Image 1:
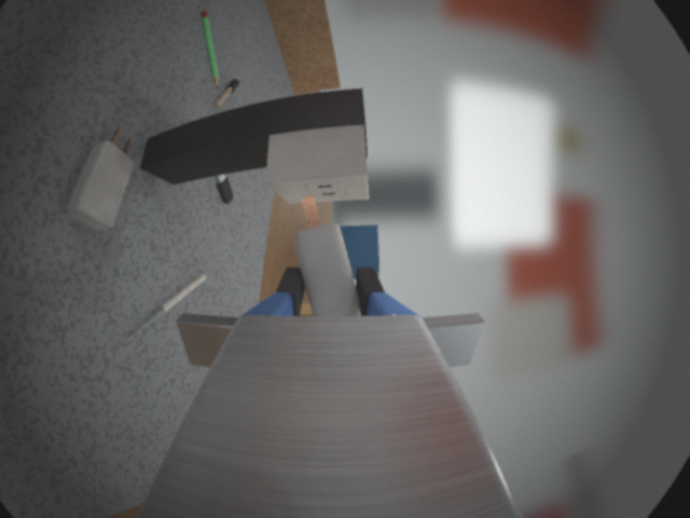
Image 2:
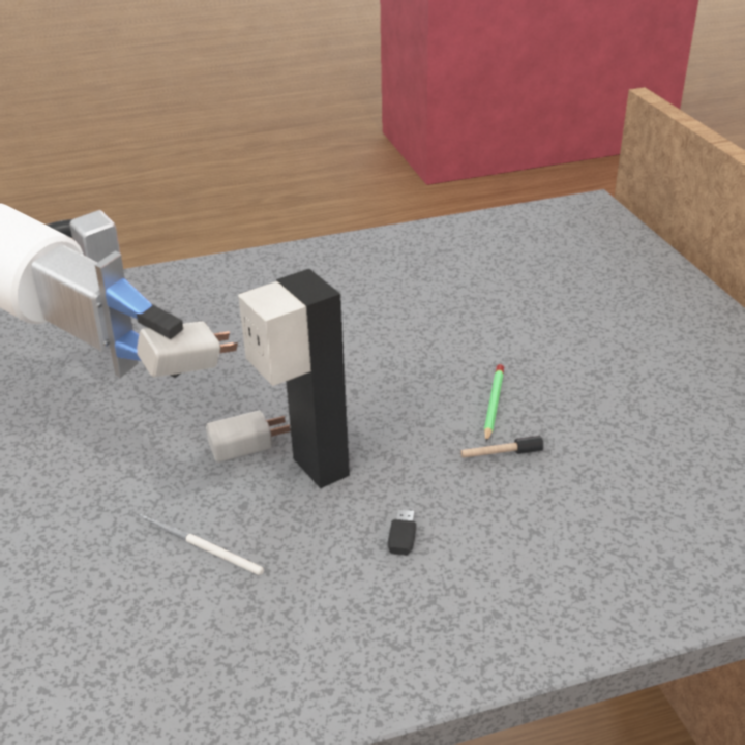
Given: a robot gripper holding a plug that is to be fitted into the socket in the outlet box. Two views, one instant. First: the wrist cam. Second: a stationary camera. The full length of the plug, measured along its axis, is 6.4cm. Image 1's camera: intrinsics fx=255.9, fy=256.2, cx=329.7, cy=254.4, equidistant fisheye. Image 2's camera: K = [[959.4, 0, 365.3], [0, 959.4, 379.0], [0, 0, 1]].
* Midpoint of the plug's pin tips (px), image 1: [308, 201]
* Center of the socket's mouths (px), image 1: [326, 190]
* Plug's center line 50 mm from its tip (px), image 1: [332, 296]
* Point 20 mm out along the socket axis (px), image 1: [327, 224]
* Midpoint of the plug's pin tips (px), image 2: [233, 341]
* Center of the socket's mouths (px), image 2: [253, 336]
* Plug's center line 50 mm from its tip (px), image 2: [165, 350]
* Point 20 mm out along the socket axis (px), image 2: [227, 345]
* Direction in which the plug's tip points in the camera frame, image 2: [0.81, -0.15, 0.57]
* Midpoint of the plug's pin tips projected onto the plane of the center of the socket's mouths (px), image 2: [246, 336]
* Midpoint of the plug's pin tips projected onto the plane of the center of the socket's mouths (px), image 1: [308, 183]

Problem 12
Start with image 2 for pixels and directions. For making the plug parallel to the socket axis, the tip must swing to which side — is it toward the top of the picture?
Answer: Yes

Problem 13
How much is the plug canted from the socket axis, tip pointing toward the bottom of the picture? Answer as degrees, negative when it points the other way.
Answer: 11

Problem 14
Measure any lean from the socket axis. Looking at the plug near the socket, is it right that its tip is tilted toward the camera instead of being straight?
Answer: No

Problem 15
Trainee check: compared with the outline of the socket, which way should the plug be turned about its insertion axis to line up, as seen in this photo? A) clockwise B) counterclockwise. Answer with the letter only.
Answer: B

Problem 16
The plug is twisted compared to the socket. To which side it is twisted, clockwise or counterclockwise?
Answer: Clockwise

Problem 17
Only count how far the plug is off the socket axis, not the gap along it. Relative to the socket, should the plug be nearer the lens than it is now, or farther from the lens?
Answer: Nearer

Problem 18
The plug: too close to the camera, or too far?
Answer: Too far

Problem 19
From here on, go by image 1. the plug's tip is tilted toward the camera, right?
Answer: no

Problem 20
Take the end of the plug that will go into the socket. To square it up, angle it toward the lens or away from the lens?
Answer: Toward the lens
